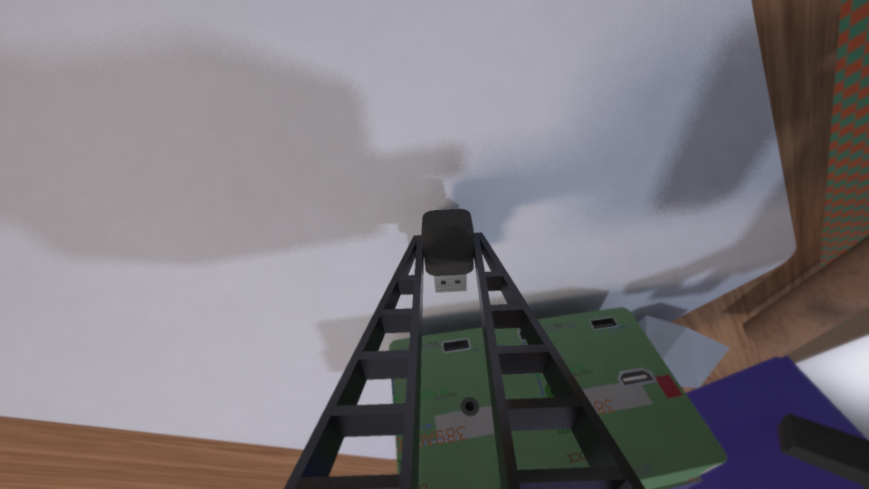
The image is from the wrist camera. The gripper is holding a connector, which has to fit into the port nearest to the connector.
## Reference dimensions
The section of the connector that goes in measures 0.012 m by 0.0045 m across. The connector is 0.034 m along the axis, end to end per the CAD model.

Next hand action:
Tilt the connector's rear end 4° right, pivoting on its leading end. Roll it 9° counterclockwise, as seen from its rear end. Move the connector 3.7 mm right and 1.8 mm away from the camera. Then guide it straight in.
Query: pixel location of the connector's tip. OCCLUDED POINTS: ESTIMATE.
[450, 287]
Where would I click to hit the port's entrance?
[456, 345]
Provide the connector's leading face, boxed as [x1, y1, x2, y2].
[435, 282, 466, 293]
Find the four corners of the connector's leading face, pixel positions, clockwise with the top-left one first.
[435, 284], [466, 282], [466, 291], [435, 293]
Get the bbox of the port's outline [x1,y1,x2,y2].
[442, 339, 469, 352]
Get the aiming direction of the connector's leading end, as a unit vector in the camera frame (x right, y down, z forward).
[0.06, 0.75, 0.66]
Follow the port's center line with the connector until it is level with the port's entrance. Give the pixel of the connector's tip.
[448, 348]
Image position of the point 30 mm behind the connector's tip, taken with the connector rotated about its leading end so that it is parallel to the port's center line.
[453, 229]
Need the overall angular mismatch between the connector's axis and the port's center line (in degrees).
5°
